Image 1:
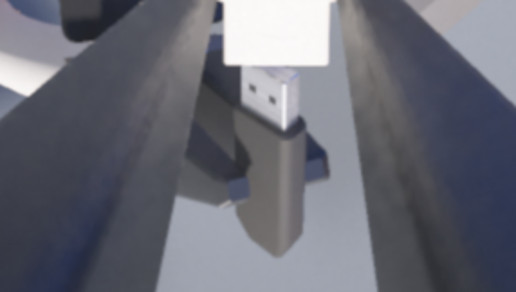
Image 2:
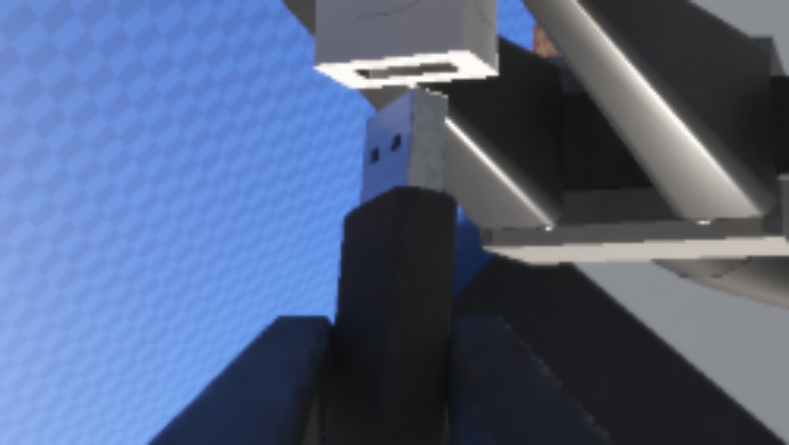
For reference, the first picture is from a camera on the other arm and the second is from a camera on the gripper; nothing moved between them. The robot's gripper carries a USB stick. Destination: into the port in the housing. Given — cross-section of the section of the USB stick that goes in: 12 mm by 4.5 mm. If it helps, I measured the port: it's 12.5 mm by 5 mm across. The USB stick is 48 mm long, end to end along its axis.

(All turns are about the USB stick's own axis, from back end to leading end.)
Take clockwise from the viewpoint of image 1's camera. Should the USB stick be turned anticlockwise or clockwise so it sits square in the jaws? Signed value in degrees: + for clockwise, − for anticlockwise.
28

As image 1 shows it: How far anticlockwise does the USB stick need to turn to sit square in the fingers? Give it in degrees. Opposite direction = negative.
-28

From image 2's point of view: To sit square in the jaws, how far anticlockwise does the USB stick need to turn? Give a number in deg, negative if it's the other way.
28
